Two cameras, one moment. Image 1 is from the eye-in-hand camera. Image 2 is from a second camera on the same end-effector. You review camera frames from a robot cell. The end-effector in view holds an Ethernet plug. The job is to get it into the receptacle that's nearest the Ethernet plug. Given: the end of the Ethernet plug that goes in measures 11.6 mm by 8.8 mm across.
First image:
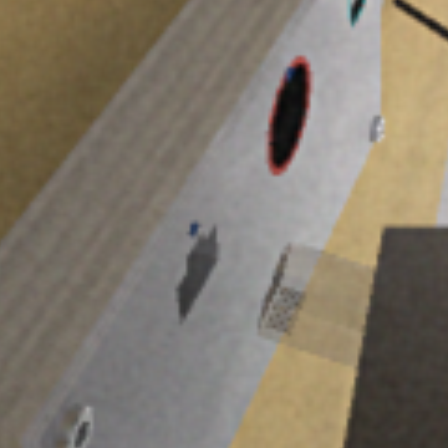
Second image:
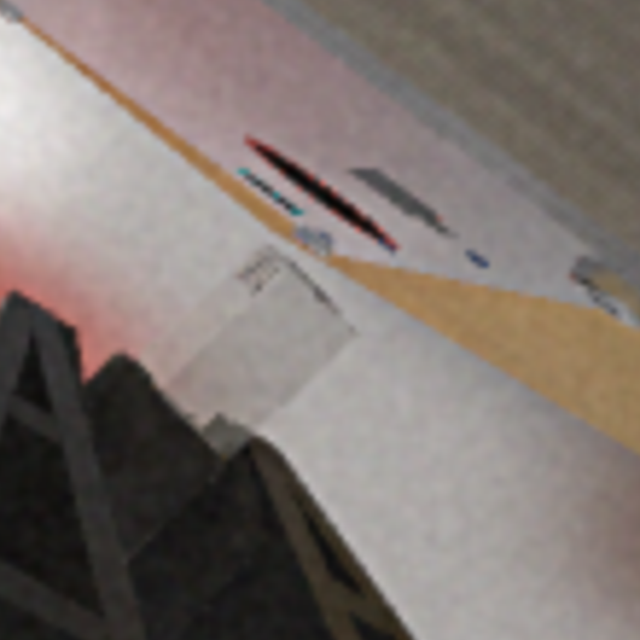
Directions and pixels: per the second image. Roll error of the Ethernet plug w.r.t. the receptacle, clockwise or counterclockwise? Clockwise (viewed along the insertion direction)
Clockwise

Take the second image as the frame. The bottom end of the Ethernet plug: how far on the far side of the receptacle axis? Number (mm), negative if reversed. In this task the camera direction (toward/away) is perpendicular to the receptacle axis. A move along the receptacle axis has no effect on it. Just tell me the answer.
2

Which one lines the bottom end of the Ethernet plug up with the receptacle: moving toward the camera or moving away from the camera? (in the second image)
Toward

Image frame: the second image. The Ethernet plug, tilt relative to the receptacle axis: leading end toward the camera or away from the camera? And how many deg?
1° toward

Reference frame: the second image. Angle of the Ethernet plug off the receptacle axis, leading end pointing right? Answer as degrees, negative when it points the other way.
10

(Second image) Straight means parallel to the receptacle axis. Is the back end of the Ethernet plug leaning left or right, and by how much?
Left, 10°
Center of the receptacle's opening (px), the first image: (198, 273)
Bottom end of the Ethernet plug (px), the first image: (274, 286)
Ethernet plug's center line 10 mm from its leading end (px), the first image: (346, 311)
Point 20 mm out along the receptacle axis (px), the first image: (342, 312)
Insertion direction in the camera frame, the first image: [-0.95, -0.20, 0.26]
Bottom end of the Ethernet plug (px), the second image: (306, 280)
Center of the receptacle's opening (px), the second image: (393, 193)
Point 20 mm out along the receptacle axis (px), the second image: (246, 391)
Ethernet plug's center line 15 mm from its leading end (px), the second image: (173, 405)
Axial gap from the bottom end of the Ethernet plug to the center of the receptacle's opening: 10 mm
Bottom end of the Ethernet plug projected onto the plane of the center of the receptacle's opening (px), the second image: (377, 185)
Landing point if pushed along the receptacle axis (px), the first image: (205, 268)

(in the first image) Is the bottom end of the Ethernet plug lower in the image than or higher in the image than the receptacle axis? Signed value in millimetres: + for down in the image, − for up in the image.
-1

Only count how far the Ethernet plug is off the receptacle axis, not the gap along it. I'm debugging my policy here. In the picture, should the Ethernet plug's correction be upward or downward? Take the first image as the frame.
Downward

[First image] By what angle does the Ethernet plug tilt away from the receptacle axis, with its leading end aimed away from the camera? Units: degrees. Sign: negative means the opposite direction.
-9

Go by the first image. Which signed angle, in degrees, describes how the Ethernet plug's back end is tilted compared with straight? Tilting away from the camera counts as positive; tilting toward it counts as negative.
+9°
